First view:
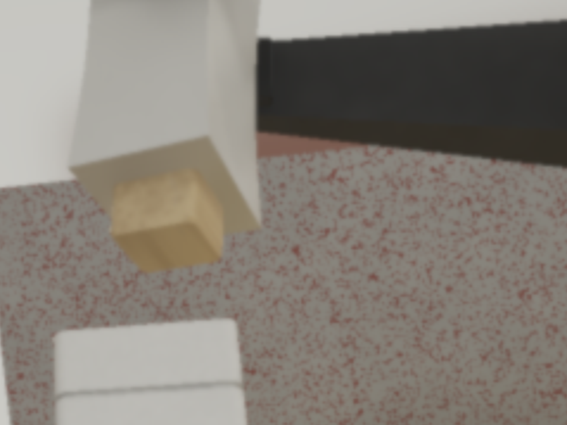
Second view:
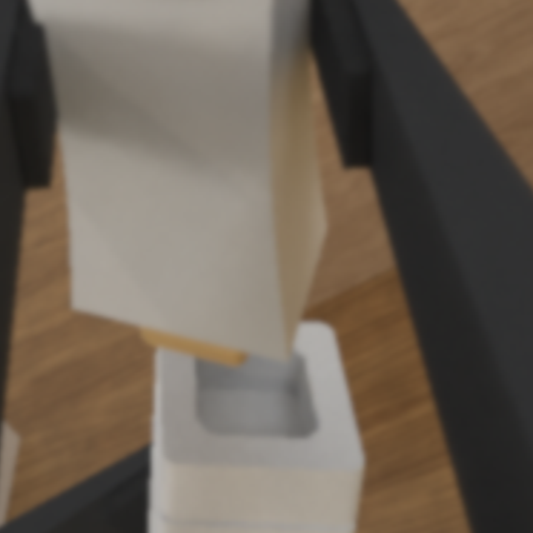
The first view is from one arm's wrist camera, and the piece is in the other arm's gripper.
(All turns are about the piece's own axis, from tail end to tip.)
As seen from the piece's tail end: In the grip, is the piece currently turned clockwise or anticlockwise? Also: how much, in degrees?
clockwise, 21°
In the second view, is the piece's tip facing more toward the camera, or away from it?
away
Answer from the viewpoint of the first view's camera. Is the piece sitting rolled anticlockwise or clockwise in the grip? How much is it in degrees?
anticlockwise, 21°
